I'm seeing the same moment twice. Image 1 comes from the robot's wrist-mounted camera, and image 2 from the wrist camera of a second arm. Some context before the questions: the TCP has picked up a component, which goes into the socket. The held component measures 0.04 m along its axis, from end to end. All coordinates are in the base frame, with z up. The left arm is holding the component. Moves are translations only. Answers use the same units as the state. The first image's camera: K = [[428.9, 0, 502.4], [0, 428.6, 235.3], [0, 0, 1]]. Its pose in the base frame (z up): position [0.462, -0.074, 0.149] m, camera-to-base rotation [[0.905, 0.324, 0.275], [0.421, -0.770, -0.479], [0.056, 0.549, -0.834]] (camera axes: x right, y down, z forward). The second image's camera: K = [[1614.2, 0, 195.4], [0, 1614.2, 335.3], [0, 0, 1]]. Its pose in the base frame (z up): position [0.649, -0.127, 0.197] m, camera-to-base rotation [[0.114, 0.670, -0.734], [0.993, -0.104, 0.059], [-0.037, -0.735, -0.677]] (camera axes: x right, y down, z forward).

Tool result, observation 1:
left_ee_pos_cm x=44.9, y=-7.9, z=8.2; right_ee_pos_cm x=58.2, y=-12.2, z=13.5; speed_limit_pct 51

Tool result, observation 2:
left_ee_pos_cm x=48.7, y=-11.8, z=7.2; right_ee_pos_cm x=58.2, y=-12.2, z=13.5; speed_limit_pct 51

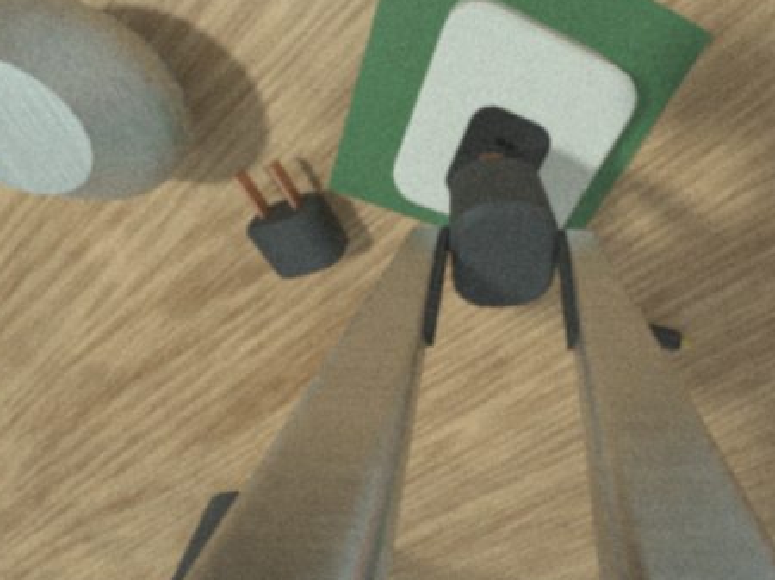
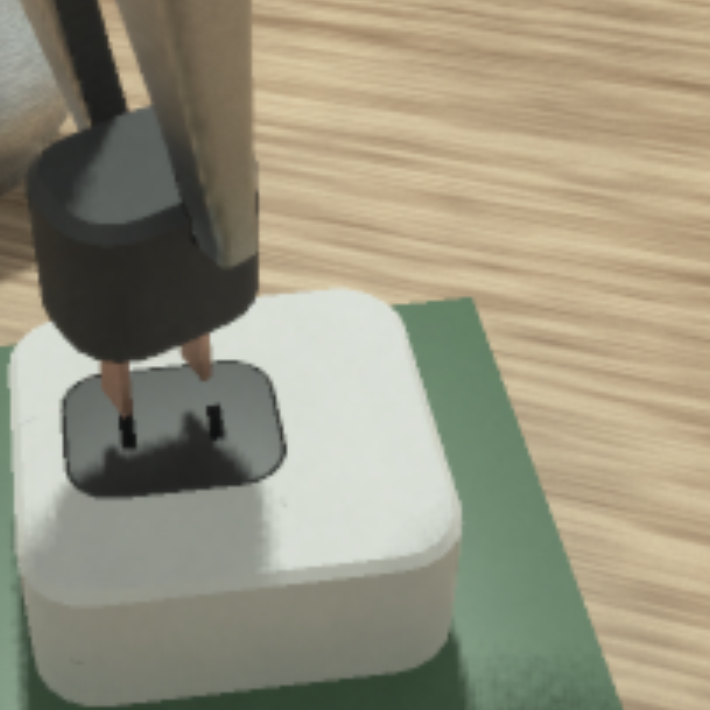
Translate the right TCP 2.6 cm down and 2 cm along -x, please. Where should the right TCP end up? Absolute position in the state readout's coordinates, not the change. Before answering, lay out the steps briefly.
Now at x=58.2, y=-12.2, z=13.5
Move by x=-2.0, y=0.0, z=-2.6
x: 58.2 - 2.0 = 56.2
y: -12.2 + 0.0 = -12.2
z: 13.5 - 2.6 = 10.9
Final answer: x=56.2, y=-12.2, z=10.9
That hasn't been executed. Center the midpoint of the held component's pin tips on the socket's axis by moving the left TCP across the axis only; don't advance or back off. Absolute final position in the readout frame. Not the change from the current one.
x=48.9, y=-11.6, z=7.2
